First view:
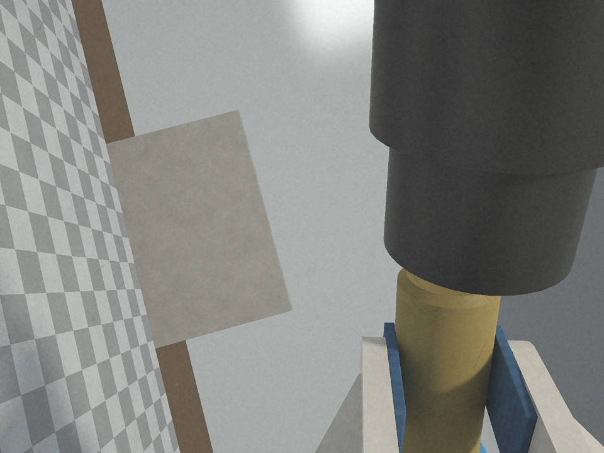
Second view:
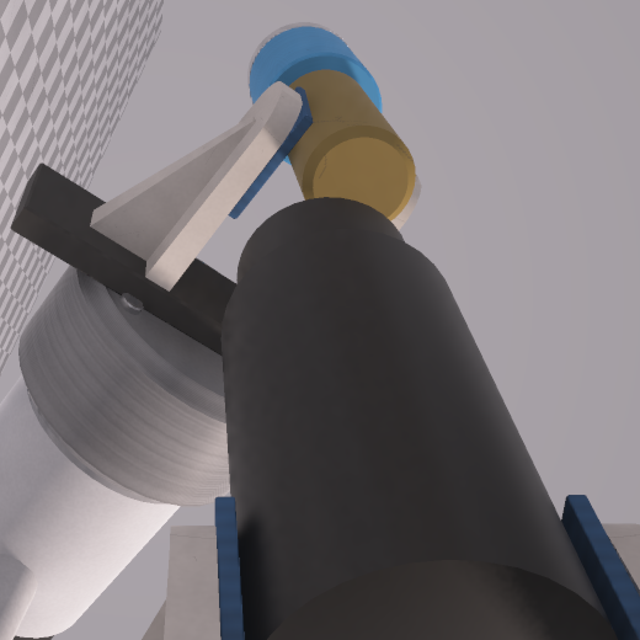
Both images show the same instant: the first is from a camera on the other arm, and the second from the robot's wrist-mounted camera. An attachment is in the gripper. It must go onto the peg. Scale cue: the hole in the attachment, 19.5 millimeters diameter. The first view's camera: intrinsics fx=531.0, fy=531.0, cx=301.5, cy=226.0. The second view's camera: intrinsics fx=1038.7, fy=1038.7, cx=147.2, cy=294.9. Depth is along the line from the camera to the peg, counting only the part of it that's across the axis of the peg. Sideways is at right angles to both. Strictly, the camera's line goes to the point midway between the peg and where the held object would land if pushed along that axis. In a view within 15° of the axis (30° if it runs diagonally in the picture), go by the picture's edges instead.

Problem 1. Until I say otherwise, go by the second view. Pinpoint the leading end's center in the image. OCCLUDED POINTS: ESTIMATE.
[323, 276]

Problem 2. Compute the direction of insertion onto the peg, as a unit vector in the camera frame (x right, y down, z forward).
[0.01, -0.41, 0.91]

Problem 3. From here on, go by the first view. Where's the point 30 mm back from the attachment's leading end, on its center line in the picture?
[504, 45]

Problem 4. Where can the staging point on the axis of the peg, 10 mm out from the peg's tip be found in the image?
[453, 225]

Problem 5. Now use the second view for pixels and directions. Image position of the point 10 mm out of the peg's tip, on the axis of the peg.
[371, 203]

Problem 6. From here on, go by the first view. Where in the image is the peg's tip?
[448, 273]

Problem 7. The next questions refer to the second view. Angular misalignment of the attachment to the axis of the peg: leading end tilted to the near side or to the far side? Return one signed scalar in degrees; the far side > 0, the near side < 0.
-3

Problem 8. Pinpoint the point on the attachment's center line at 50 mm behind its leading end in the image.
[371, 465]

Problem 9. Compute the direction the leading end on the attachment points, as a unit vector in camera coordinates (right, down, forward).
[0.03, -0.47, 0.88]

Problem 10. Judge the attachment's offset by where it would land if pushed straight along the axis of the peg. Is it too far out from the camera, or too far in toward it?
Too far out from the camera, 7.1 mm.

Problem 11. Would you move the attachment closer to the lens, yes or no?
Yes

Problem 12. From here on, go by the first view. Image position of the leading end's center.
[473, 245]

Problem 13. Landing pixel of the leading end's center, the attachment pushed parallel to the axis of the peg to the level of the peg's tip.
[466, 314]

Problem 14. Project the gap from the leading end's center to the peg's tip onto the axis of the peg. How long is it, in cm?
1.28 cm

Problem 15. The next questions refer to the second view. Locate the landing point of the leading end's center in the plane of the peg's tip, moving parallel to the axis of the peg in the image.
[312, 247]

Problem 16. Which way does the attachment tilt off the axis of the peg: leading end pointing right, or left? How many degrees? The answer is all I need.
right, 3°

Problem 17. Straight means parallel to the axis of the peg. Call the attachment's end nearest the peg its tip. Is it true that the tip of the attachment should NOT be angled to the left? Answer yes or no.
no

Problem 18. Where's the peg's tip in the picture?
[360, 183]

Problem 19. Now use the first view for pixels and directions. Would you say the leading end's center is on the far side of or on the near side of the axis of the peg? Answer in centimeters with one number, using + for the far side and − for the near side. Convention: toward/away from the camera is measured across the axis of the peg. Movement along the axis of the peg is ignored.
-1.33

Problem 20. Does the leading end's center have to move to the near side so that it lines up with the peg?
no
